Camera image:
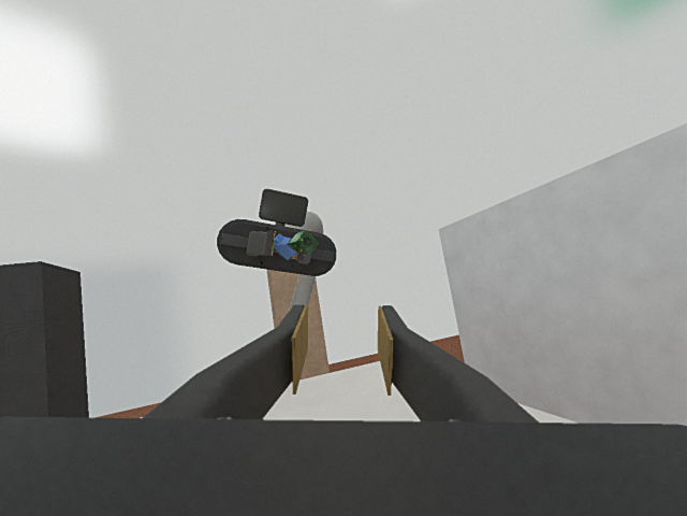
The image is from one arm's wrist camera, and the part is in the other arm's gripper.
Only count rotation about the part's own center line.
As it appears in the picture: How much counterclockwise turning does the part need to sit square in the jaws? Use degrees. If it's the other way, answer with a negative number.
30

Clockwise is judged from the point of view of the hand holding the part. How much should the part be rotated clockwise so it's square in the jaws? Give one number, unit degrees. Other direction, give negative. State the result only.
30

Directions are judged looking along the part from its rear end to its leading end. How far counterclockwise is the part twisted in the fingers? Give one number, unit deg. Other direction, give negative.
30
